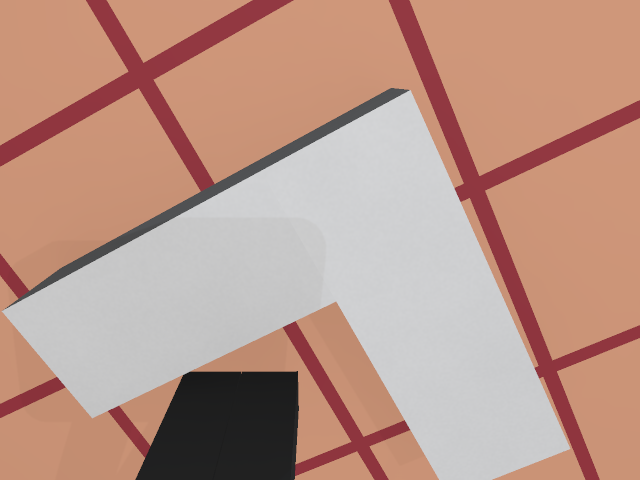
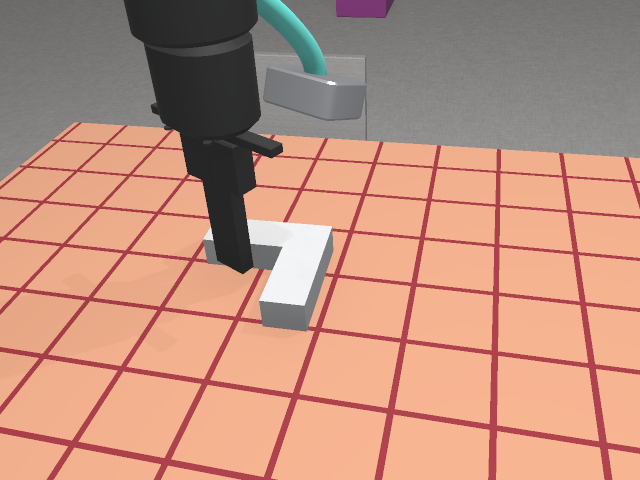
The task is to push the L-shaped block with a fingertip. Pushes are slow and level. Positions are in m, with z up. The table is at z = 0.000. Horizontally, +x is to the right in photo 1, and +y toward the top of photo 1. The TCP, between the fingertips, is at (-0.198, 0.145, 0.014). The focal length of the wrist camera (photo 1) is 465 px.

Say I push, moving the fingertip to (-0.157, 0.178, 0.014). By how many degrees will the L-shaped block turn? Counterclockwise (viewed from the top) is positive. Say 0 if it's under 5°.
16

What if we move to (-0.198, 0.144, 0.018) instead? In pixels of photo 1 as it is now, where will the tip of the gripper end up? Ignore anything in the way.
(239, 410)

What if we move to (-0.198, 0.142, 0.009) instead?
(246, 388)
